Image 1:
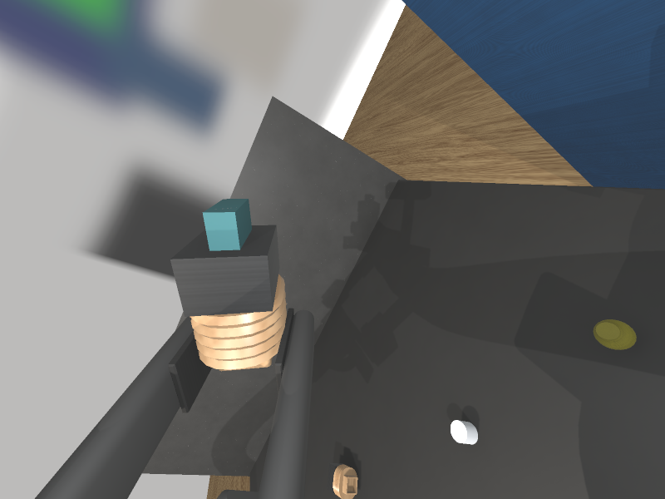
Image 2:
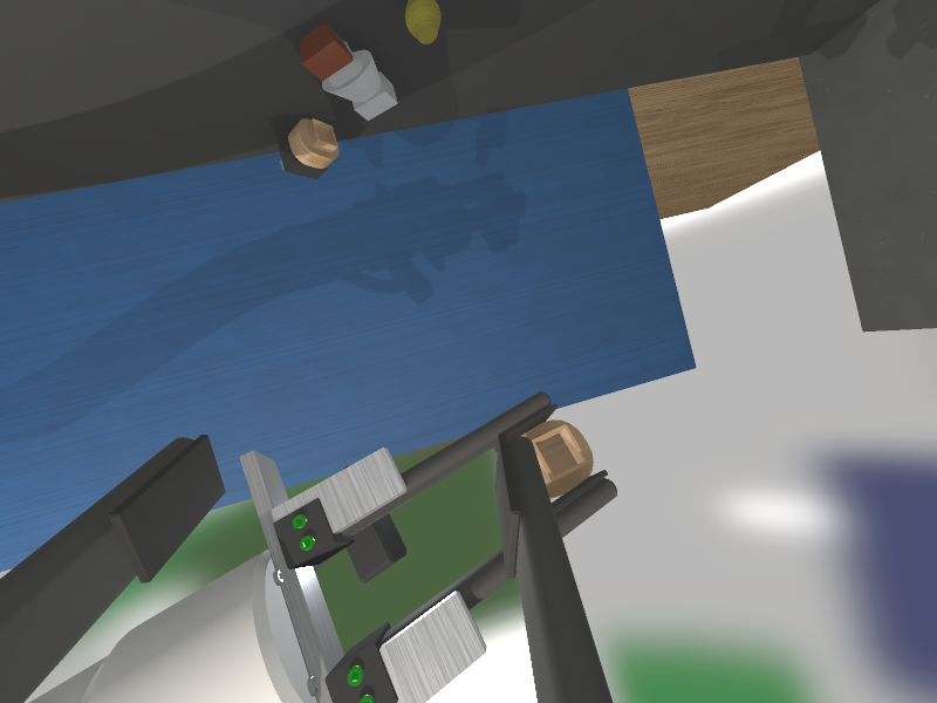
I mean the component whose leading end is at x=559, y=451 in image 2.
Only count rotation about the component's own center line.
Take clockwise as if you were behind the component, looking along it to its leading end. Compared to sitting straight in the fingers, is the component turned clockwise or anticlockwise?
anticlockwise
